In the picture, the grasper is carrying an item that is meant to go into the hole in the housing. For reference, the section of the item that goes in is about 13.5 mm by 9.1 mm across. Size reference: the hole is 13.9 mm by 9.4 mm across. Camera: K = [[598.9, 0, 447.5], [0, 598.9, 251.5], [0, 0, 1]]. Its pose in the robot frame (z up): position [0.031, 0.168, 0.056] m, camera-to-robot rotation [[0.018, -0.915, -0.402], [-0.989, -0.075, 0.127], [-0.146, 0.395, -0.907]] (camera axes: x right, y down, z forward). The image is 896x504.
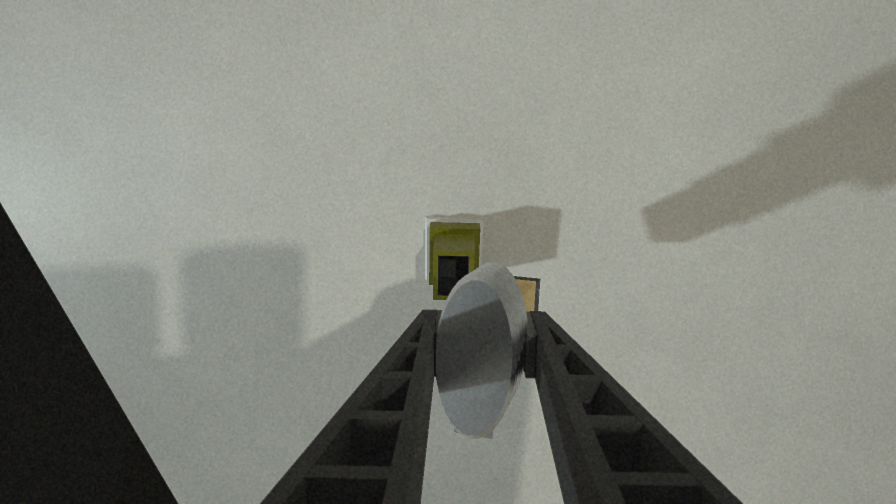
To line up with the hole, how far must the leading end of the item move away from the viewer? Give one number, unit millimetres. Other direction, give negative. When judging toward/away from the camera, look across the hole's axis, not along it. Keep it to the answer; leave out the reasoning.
-2.2
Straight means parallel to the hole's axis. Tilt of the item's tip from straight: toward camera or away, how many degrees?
Away, 17°
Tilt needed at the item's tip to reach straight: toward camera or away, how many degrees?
Toward, 17°
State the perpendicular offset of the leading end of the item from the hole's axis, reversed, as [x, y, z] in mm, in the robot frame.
[0.0, 21.2, 2.5]
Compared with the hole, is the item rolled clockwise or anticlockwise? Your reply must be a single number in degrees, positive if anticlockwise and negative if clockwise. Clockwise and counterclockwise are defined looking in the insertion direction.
1
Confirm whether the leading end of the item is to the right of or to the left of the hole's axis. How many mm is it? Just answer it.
Right, 21.3 mm
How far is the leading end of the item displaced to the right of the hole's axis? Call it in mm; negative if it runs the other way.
21.3
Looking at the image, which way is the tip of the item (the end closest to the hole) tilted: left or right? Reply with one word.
right
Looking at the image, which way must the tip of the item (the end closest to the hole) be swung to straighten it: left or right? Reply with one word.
left
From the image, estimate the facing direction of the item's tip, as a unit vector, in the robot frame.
[-0.26, -0.16, -0.95]
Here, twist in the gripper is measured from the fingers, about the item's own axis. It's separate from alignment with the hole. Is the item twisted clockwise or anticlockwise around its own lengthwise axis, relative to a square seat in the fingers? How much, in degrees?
Clockwise, 2°
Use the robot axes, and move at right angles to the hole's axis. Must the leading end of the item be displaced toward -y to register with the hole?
No
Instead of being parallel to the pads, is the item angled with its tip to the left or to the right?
Right
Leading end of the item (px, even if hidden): [524, 298]
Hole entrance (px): [453, 276]
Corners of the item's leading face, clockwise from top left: [511, 276], [539, 279], [537, 321], [508, 318]
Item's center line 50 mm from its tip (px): [485, 345]
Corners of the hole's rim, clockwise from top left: [438, 256], [468, 256], [467, 295], [438, 295]
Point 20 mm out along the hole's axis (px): [451, 306]
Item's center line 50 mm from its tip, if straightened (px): [543, 405]
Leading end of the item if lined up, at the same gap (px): [452, 296]
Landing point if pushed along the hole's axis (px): [520, 278]
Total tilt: 22°
